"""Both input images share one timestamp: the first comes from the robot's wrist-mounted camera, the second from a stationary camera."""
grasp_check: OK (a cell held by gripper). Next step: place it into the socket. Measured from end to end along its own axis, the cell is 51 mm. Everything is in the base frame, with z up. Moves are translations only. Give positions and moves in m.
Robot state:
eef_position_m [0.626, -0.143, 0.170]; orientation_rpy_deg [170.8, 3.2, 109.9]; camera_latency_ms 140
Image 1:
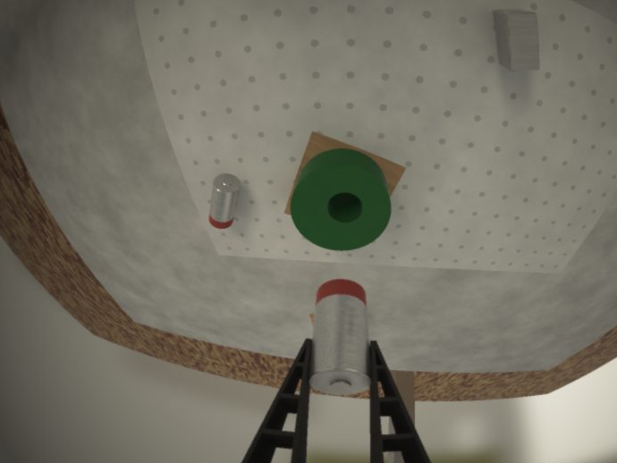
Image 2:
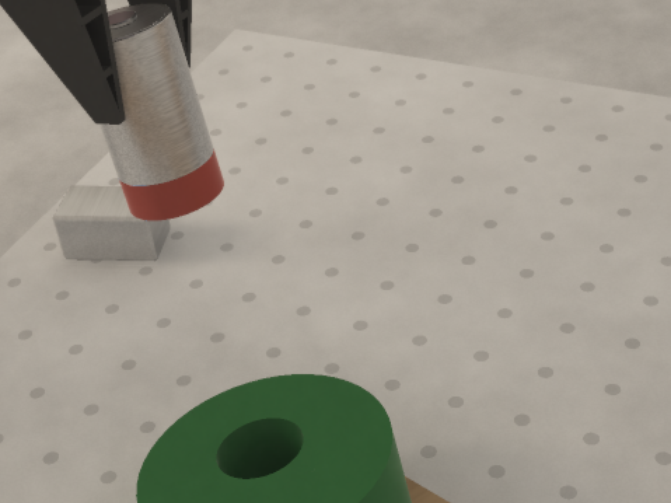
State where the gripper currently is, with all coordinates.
[0.626, -0.143, 0.170]
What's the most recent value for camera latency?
140 ms
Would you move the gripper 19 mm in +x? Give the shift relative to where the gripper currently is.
[0.019, 0.000, 0.000]
